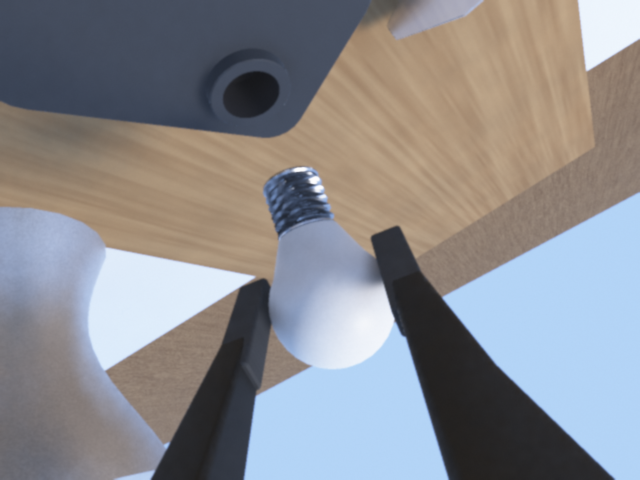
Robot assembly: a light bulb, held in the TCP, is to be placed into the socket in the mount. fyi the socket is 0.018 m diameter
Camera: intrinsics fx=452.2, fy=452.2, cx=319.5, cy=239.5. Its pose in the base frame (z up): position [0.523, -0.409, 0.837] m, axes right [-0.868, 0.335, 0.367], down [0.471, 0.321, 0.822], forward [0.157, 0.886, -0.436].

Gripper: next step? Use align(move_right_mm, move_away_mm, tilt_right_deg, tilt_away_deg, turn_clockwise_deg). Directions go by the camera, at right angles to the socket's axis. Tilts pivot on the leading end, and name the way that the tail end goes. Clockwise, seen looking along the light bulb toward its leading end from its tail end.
align(-0.2, -4.4, 5, -8, 0)

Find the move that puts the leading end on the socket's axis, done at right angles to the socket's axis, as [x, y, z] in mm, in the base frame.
[-0.6, -4.4, 0.0]

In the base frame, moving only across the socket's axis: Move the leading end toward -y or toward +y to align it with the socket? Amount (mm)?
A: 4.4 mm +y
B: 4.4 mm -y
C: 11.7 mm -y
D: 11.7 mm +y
B

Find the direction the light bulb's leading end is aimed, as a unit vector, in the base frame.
[-0.11, -0.13, -0.99]
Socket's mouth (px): (251, 95)
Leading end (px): (290, 180)
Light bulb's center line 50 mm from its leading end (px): (348, 353)
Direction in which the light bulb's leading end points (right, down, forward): [-0.31, -0.90, 0.30]
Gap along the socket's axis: 31.1 mm
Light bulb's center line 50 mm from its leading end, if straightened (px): (362, 343)
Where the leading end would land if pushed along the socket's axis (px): (256, 105)
